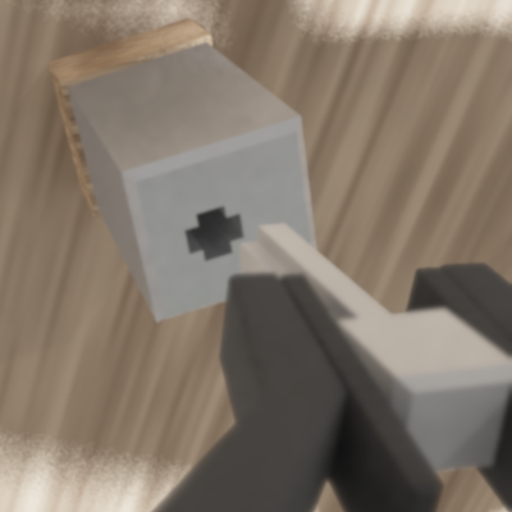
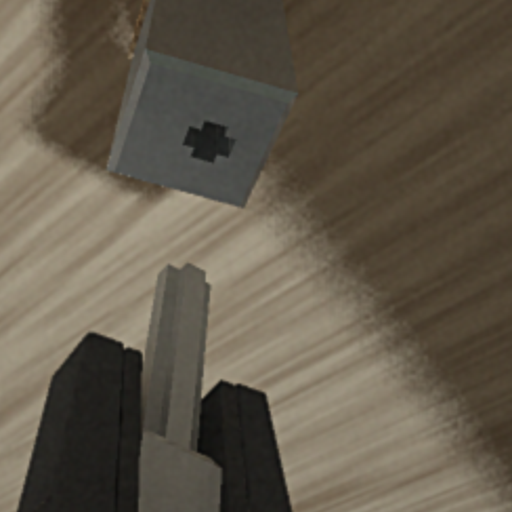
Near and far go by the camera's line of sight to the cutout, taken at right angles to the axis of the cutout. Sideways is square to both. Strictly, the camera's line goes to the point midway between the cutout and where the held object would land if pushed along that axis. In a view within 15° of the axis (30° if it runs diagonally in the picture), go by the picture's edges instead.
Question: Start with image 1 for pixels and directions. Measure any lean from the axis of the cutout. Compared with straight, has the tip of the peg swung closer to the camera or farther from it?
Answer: farther
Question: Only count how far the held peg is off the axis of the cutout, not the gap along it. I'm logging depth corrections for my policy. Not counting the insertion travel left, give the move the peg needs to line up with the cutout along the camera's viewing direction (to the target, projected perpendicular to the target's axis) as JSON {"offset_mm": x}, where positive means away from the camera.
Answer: {"offset_mm": 8.0}
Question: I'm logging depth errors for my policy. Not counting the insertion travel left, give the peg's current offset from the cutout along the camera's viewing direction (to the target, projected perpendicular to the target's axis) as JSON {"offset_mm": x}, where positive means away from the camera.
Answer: {"offset_mm": -8.0}
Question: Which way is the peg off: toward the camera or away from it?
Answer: Toward the camera, 8.0 mm.
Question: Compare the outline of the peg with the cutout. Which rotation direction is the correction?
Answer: Counterclockwise
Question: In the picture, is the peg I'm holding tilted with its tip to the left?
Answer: Yes
